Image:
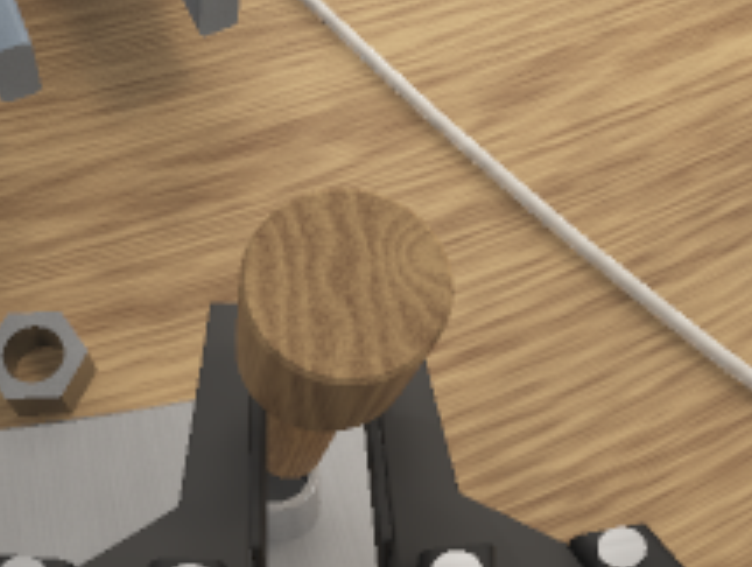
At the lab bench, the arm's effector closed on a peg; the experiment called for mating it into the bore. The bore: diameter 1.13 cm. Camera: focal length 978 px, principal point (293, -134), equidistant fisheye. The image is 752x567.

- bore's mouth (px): (274, 470)
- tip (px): (289, 446)
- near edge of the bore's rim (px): (279, 502)
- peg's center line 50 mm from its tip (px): (318, 367)
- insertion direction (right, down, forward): [0.03, 0.79, 0.61]
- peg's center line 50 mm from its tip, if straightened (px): (272, 309)
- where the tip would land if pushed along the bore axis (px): (291, 463)
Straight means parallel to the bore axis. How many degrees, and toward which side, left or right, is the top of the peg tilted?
4 degrees, right
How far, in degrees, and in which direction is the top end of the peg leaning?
4° to the right
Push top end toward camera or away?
away
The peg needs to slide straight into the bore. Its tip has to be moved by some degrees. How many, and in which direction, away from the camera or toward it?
9 degrees, toward the camera.
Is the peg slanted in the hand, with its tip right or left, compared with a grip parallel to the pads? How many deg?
left, 5°
